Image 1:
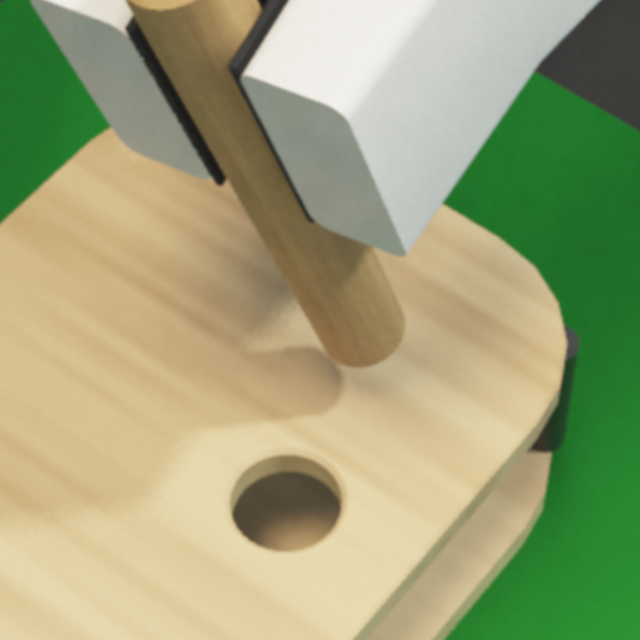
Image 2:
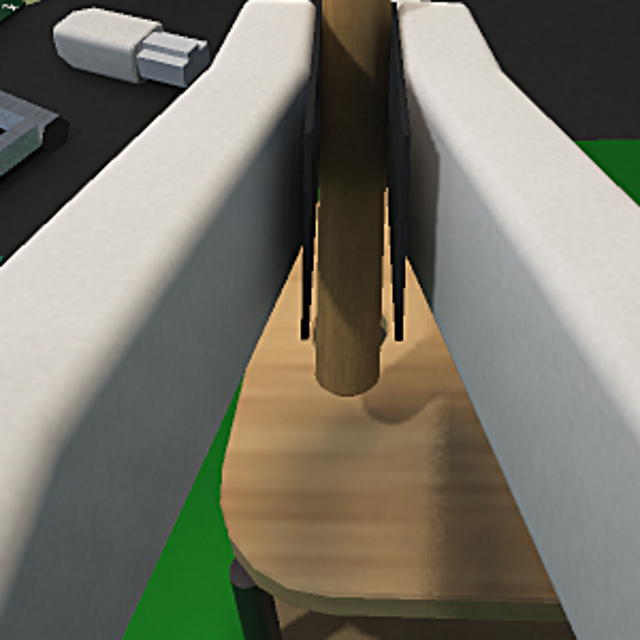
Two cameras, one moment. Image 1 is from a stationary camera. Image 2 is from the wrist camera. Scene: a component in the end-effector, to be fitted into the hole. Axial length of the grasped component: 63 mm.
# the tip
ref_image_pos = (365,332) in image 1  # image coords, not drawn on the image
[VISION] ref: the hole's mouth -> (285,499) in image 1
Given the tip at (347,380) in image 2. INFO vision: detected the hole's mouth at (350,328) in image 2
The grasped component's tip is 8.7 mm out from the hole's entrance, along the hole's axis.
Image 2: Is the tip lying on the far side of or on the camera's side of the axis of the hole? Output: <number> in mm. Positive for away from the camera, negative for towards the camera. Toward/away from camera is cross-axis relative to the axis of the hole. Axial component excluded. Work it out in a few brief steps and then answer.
Image 2: tip at (347,380), hole at (350,328)
Image 1: tip at (365,332), hole at (285,499)
Let g be the gap along the axis, d the offset away from image 2's camera, and s the offset to the right in image 2
s ≈ -1.5 mm
In image 2 it looks -6.6 mm out along the axis: 0.68 g + 0.73 d = -6.6
In image 1 it looks 16.5 mm out along the axis: 0.51 g - 0.75 d + 0.43 s = 16.5
Solving: g = 8.6 mm, d = -17.0 mm
So: -17.0
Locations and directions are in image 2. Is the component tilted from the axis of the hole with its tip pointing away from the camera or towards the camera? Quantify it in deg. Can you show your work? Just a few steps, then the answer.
Tip at (347,380)
50 mm back along its center line: (356,43)
If it were straight, that would be at (303,89)
The difference has a component of 48.5 px away from the camera
At about 4.62 px/mm, that's 48.5 / 4.62 = 10.5 mm
Its upper end leans asin(10.5 / 50) = 12° that way, so its tip points towards the camera
So: Towards, 12°
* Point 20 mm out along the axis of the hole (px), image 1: (275,393)
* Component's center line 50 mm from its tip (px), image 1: (218,50)
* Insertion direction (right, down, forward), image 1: [-0.04, 0.47, 0.88]
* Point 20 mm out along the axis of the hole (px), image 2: (336,231)
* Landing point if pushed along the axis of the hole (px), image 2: (353,422)
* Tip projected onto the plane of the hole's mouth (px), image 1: (365,379)
